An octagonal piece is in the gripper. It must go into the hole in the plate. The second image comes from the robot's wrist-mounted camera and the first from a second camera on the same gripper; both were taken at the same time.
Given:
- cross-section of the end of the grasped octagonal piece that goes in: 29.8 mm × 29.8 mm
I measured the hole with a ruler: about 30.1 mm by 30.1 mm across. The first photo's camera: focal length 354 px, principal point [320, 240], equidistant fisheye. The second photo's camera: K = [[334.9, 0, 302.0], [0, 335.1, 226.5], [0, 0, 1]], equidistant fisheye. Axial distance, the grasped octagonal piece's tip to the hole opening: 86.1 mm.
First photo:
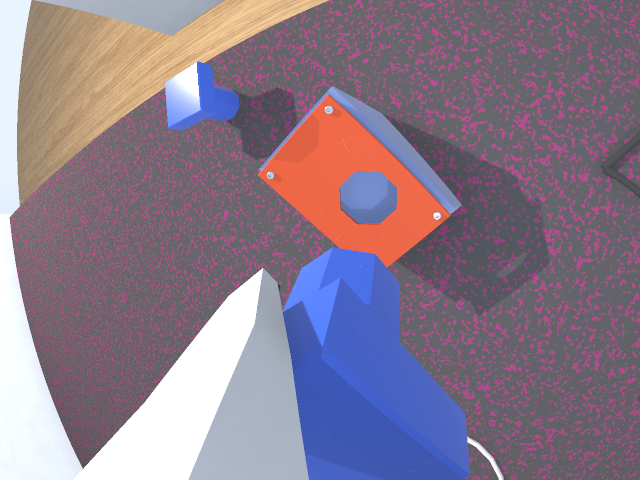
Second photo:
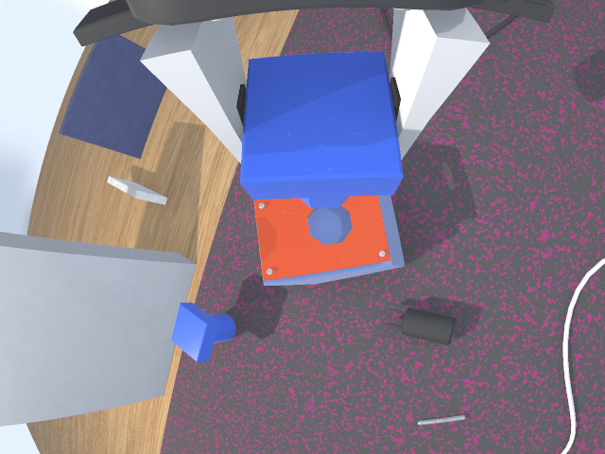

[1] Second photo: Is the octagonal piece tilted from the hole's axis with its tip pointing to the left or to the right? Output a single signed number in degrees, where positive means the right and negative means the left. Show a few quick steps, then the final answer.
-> Tip at [324, 177]
50 mm back along its center line: [319, 120]
If it were straight, that would be at [319, 120]
The difference has a component of 0.0 px to the left
At about 3.18 px/mm, that's 0.0 / 3.18 = 0.0 mm
Its back end leans asin(0.0 / 50) = 0° that way
Answer: 0

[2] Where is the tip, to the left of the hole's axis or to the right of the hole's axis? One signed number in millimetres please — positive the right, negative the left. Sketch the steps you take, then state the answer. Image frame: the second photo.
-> Tip at [324, 177], hole at [329, 222]
Gap along the axis ≈ 86.1 mm
Pushed straight in, it lands at [327, 221]
Its miss has a component of 2.5 px to the left
Scale that way ≈ 1.43 px/mm
Offset = 2.5 / 1.43 = 1.7 mm
Answer: -1.7

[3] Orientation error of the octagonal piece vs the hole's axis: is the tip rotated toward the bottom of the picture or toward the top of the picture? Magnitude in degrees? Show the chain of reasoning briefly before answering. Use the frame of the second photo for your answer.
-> Tip at [324, 177]
50 mm back along its center line: [319, 120]
If it were straight, that would be at [319, 120]
The difference has a component of 0.0 px toward the bottom of the picture
At about 2.69 px/mm, that's 0.0 / 2.69 = 0.0 mm
Its back end leans asin(0.0 / 50) = 0° that way
Answer: 0°

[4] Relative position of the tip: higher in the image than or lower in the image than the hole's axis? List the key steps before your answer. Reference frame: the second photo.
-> Tip at [324, 177], hole at [329, 222]
Gap along the axis ≈ 86.1 mm
Pushed straight in, it lands at [327, 221]
Its miss has a component of 1.3 px toward the top of the picture
Scale that way ≈ 1.39 px/mm
Offset = 1.3 / 1.39 = 0.9 mm
Answer: Higher

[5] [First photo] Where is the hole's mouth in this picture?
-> [368, 198]

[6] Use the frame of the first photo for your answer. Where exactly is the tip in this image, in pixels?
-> [348, 290]

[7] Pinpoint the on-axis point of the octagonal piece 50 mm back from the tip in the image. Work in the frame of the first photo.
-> [317, 428]

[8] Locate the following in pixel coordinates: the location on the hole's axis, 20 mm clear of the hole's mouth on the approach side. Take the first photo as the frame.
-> [365, 213]

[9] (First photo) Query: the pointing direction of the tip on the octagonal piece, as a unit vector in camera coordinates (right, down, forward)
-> [0.19, -0.45, 0.87]

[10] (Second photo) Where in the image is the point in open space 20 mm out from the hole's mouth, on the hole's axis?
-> [329, 215]

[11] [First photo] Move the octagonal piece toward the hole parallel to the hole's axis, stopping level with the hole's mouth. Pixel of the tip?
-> [367, 195]
